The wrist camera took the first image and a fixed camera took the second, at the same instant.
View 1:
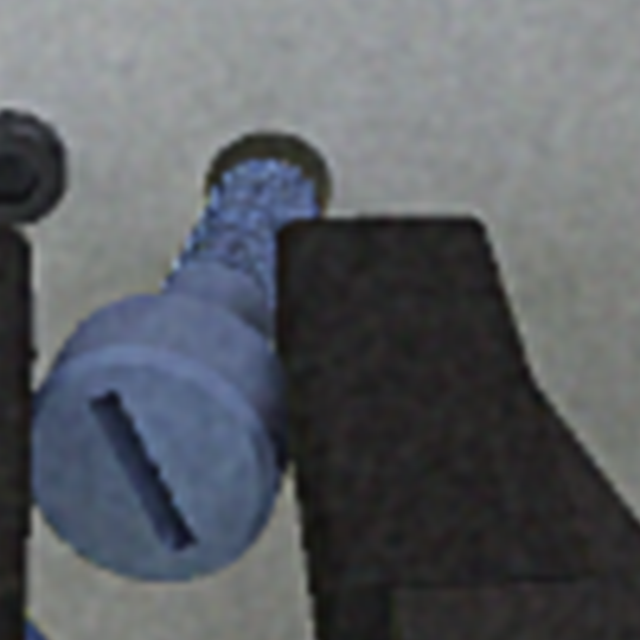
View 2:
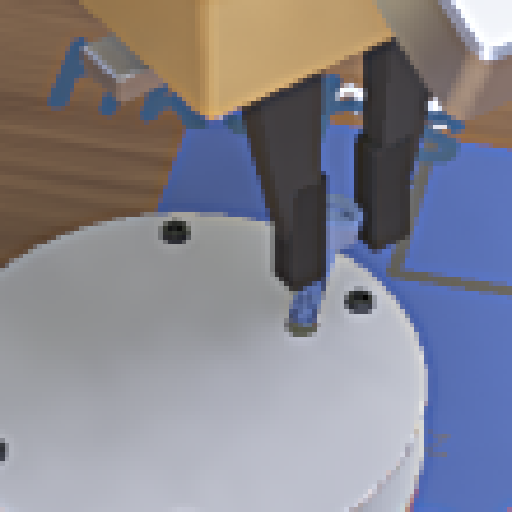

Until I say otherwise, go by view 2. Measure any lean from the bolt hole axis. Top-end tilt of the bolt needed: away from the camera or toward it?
The top end needs tilting 4.3° toward the camera.
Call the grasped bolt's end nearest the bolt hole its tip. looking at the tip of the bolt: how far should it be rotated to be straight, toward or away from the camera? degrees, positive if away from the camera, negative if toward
+4.3°
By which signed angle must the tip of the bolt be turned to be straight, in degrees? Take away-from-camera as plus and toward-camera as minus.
+4.3°
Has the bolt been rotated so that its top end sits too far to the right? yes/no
yes
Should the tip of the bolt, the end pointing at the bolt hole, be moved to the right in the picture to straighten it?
Yes
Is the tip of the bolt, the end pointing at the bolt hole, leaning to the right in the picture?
No
